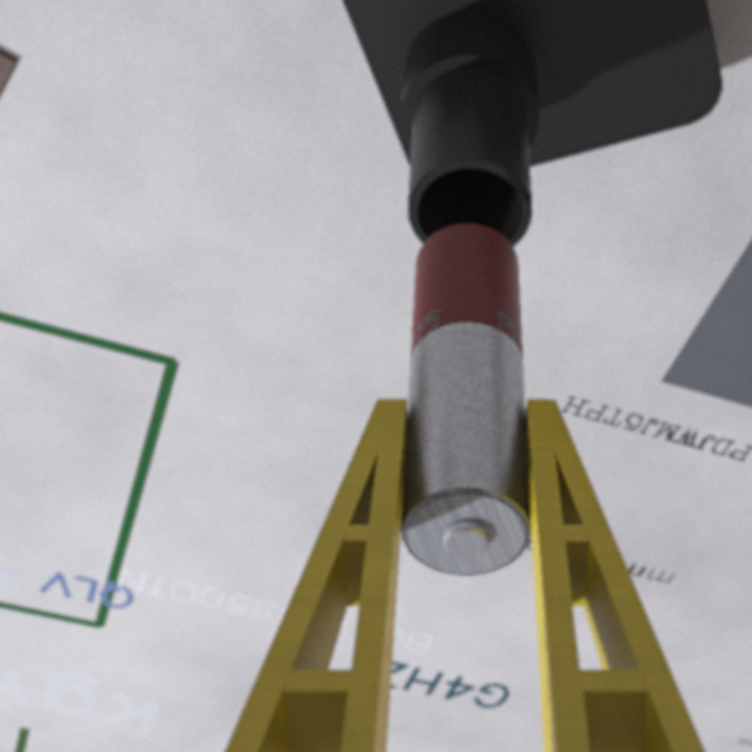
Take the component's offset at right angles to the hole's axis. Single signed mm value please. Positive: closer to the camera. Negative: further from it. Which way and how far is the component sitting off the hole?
1.8
